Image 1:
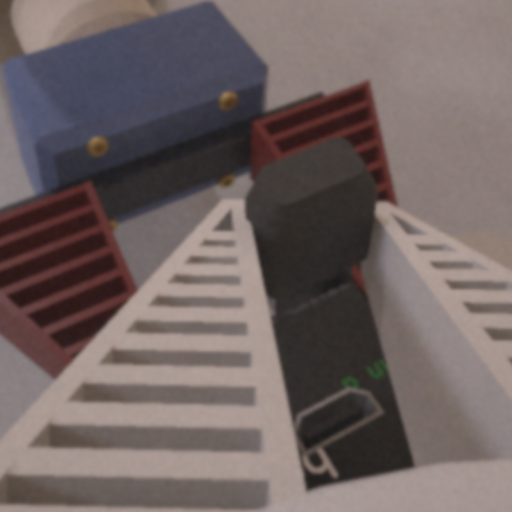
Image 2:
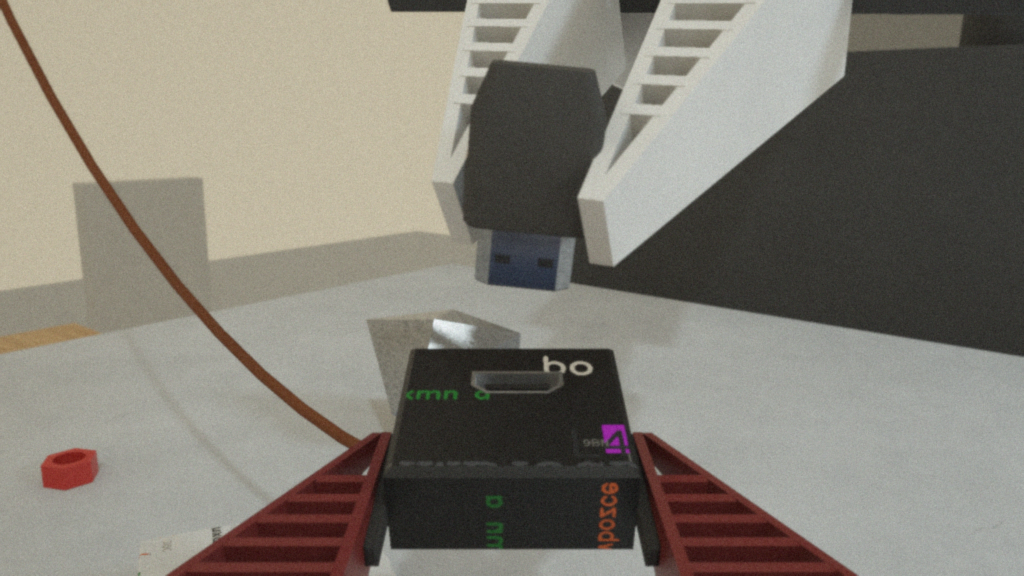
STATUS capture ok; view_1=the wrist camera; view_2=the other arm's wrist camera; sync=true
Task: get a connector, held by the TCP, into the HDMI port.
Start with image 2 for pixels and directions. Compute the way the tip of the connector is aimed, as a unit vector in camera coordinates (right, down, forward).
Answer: [-0.09, 0.93, 0.36]
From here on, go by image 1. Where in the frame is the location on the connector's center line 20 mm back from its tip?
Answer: (310, 216)
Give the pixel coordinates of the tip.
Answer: (306, 286)
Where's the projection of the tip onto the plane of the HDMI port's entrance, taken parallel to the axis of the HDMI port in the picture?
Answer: (302, 374)
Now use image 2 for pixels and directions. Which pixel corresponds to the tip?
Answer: (521, 283)
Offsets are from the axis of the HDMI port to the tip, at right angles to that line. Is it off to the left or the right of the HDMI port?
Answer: right
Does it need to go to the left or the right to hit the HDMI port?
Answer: left
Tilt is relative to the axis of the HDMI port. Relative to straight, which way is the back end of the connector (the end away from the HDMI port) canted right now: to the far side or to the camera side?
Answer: Far side
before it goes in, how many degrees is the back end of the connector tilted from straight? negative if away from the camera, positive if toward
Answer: -7°
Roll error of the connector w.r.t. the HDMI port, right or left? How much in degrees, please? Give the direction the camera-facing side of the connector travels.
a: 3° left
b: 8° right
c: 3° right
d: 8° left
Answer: a
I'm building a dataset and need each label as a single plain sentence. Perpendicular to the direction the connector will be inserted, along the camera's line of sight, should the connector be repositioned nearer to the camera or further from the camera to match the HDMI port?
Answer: It should be repositioned further from the camera.
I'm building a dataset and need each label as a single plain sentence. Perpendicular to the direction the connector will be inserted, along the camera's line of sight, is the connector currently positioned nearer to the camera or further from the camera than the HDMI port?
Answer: It is positioned nearer to the camera.
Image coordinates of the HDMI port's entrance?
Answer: (517, 382)
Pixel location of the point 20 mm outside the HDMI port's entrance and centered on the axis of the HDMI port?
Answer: (517, 280)
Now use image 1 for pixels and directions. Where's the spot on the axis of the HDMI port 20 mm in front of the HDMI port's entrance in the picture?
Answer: (340, 345)
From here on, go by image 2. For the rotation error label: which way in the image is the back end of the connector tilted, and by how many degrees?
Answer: Right, 5°
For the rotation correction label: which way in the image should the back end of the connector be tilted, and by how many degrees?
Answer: Left, 5°
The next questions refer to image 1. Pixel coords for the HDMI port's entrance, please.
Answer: (334, 417)
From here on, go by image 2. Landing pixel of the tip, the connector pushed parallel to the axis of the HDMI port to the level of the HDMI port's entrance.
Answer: (520, 414)
